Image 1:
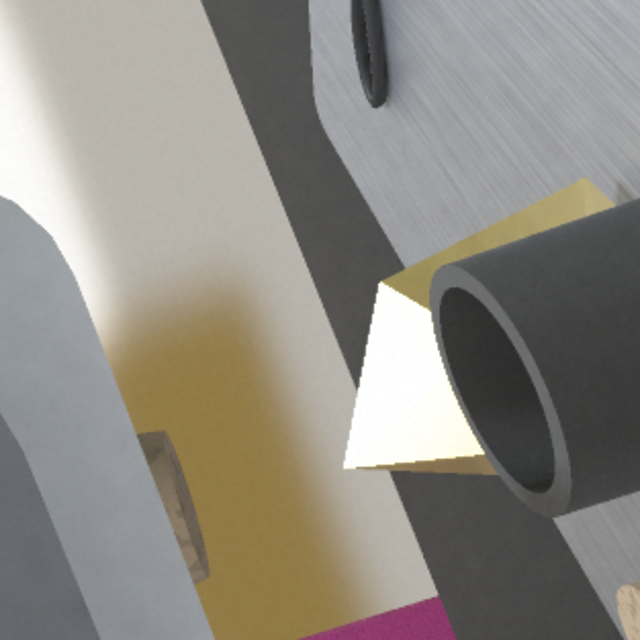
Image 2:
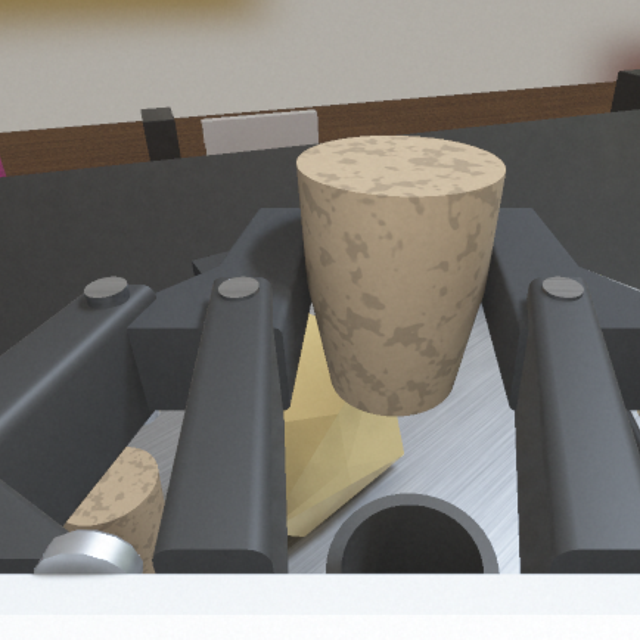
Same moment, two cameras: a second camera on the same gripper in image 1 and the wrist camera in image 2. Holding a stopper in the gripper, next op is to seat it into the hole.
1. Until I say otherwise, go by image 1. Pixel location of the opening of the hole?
x=491, y=388

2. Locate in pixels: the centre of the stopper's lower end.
x=186, y=501

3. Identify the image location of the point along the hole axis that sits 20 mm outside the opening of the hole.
x=337, y=439

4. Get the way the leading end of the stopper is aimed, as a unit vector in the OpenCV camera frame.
[0.94, -0.31, -0.10]

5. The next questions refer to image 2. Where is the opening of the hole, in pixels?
x=412, y=564

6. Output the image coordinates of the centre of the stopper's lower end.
x=392, y=374

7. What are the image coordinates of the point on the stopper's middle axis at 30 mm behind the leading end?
x=399, y=201

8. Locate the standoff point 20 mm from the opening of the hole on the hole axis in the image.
x=416, y=492

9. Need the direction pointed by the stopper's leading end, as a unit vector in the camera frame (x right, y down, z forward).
[-0.03, 0.89, 0.46]

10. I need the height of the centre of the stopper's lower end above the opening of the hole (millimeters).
41.2 mm

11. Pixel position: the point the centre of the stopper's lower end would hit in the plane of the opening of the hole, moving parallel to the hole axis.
x=389, y=537

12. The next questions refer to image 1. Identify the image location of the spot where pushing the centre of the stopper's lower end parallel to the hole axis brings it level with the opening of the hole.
x=480, y=405

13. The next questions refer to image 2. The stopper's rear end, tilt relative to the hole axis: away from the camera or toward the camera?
away

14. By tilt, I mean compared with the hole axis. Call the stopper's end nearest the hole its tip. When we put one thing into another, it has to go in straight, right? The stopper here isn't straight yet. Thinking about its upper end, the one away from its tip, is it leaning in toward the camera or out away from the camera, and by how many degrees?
Out away from the camera, 2 degrees.

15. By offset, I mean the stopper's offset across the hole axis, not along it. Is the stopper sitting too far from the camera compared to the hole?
Yes
